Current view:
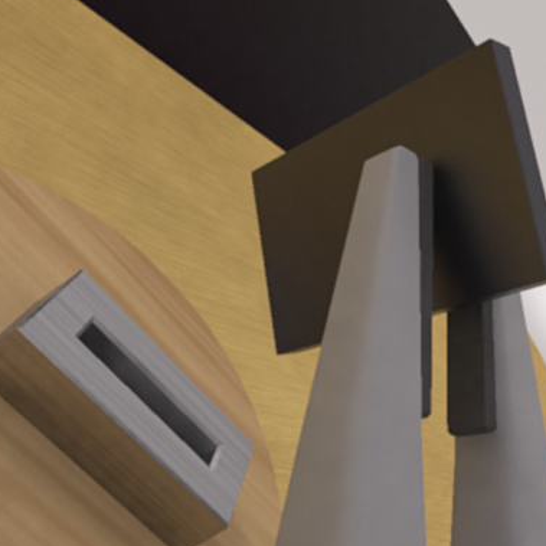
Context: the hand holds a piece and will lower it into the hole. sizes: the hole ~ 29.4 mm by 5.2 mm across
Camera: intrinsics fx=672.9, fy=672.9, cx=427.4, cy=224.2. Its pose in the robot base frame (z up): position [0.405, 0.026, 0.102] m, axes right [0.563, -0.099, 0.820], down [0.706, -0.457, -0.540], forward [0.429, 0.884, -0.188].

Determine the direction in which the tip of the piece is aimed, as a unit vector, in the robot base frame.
[0.03, 0.47, -0.88]
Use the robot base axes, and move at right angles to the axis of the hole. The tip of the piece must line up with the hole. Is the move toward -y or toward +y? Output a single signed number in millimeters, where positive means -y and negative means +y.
3
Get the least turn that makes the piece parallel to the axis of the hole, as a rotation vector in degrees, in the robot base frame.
[-28, 2, 0]
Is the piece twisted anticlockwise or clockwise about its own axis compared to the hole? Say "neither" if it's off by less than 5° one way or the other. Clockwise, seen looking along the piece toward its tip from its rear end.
Clockwise
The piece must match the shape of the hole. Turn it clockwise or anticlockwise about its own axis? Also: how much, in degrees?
Anticlockwise, 39°
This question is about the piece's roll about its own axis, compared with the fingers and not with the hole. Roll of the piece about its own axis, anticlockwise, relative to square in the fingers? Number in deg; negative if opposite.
17
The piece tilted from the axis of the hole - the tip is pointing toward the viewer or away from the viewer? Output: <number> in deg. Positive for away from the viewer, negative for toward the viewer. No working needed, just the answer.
27
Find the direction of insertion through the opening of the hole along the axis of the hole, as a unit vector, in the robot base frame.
[0.00, 0.00, -1.00]
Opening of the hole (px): (154, 394)
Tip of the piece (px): (273, 261)
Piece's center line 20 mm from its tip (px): (365, 223)
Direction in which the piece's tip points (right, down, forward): [-0.75, 0.29, 0.59]
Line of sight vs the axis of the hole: 54°
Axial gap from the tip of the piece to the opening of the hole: 29 mm
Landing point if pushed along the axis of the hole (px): (131, 358)
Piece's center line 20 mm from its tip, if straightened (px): (380, 188)
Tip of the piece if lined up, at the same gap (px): (298, 299)
